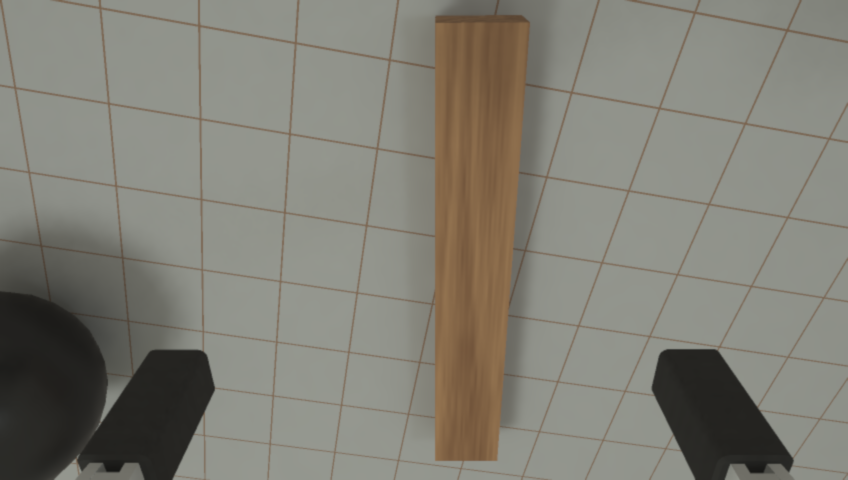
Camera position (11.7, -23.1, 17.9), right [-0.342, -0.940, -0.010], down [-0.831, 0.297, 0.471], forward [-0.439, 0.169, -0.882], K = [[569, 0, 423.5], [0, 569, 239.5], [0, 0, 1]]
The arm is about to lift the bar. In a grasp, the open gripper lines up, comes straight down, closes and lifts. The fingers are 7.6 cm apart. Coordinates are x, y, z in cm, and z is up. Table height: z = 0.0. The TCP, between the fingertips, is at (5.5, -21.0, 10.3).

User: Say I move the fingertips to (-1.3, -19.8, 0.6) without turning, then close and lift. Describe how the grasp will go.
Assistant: It's held firmly, and lifts cleanly.

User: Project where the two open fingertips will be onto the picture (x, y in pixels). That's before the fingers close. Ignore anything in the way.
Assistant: (363, 336) and (564, 336)

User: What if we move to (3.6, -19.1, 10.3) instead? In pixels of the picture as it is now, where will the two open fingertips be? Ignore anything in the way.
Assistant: (177, 465) and (573, 466)

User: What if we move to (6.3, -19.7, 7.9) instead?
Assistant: (179, 279) and (543, 278)
